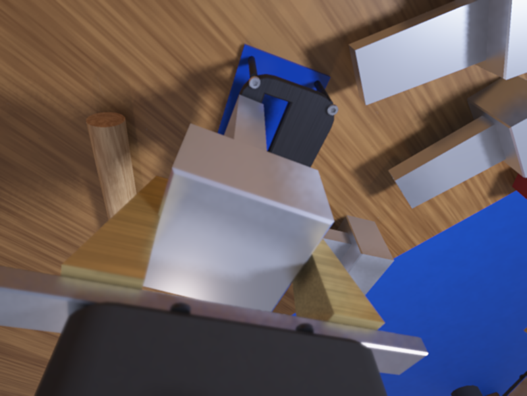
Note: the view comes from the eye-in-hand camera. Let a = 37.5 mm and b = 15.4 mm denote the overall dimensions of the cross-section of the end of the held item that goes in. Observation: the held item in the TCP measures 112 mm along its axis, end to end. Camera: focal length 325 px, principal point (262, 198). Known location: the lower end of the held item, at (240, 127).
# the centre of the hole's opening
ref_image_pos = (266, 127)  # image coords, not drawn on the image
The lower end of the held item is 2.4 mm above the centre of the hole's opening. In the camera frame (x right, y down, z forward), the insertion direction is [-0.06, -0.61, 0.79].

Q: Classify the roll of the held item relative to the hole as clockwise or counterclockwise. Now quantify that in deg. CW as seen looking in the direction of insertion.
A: clockwise, 3°
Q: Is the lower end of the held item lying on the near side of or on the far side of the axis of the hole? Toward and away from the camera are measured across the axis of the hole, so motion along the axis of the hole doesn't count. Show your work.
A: Tip at (240, 127), hole at (266, 127)
Gap along the axis ≈ 2.4 mm
Pushed straight in, it lands at (240, 125)
Its miss has a component of 4.4 px to the near side
Scale that way ≈ 1.47 px/mm
Offset = 4.4 / 1.47 = 3.0 mm
So: near side
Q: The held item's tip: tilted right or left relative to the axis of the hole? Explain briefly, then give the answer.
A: Tip at (240, 127)
50 mm back along its center line: (237, 166)
If it were straight, that would be at (241, 170)
The difference has a component of 3.7 px left
At about 2.0 px/mm, that's 3.7 / 2.0 = 1.8 mm
Its back end leans asin(1.8 / 50) = 2° that way, so its tip points right
So: right
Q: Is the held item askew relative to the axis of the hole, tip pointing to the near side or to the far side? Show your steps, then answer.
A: Tip at (240, 127)
50 mm back along its center line: (237, 166)
If it were straight, that would be at (241, 170)
The difference has a component of 4.2 px to the near side
At about 1.71 px/mm, that's 4.2 / 1.71 = 2.5 mm
Its back end leans asin(2.5 / 50) = 3° that way, so its tip points to the far side
So: far side
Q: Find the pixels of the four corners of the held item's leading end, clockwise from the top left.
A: (239, 94), (263, 104), (241, 156), (219, 148)
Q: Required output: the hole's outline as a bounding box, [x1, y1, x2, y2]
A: [244, 94, 290, 156]
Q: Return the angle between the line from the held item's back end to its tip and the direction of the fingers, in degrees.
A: 5°
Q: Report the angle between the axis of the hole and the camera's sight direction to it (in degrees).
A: 26°
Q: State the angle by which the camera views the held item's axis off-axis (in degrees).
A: 23°
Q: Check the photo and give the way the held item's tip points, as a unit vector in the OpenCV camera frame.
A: [-0.02, -0.57, 0.82]
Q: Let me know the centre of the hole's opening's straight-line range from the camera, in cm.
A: 21.1 cm
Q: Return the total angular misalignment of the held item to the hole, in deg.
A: 4°
